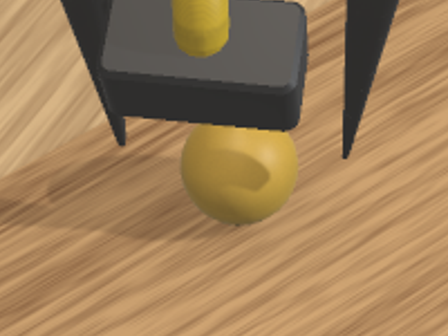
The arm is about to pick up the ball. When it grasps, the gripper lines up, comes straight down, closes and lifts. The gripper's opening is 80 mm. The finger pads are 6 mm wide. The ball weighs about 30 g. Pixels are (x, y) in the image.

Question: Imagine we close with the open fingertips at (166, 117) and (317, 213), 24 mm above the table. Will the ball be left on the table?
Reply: No
